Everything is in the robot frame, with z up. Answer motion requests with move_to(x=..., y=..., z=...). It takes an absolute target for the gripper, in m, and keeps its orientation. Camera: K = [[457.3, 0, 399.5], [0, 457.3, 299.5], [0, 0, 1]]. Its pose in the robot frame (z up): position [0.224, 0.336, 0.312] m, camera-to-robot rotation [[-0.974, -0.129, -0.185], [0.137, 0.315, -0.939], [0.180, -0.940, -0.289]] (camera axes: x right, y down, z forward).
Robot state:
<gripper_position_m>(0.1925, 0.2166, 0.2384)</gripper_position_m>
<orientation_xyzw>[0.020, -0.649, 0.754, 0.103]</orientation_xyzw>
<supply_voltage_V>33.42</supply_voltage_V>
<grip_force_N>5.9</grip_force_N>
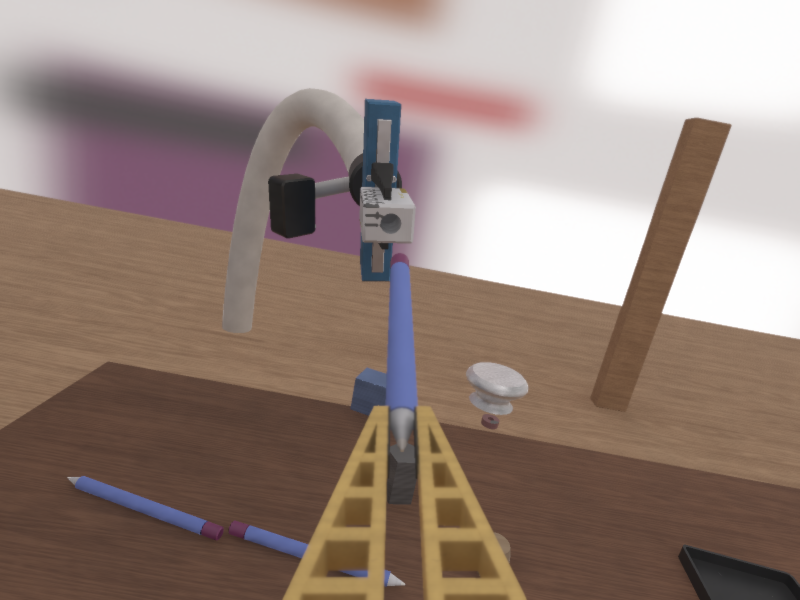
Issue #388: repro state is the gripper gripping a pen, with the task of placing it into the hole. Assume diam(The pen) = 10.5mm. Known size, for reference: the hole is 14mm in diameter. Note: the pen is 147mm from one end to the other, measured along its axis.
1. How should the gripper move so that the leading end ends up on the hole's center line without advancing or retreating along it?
move_to(x=0.1941, y=0.2175, z=0.2456)
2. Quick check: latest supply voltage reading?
33.42 V
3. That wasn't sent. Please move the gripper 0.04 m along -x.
move_to(x=0.1525, y=0.2166, z=0.2384)
